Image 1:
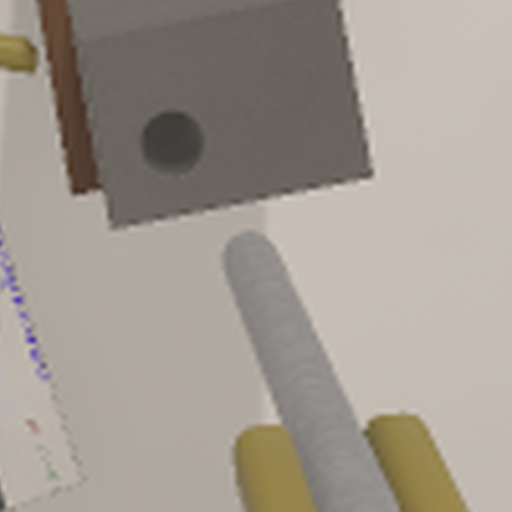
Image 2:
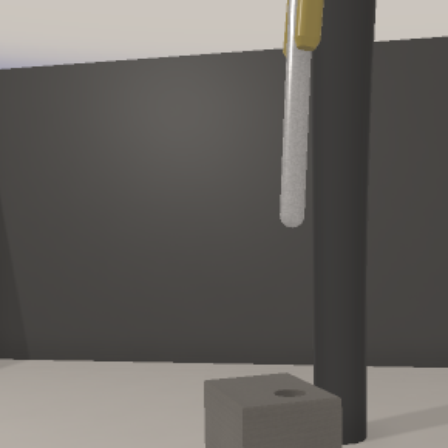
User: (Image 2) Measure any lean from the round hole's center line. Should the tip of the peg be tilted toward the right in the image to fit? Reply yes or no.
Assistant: yes
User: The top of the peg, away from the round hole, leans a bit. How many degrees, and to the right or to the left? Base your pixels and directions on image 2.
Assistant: 3° to the right
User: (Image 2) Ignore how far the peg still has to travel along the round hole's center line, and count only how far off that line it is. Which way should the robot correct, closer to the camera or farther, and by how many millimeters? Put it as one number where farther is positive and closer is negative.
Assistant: -4.6 mm
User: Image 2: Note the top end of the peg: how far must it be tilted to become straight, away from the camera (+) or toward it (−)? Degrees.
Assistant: -2°
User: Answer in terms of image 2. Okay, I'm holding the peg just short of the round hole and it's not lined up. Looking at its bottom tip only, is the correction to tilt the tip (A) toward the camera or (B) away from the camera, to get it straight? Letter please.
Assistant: B
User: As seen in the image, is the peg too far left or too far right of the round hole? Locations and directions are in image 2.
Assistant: Too far right
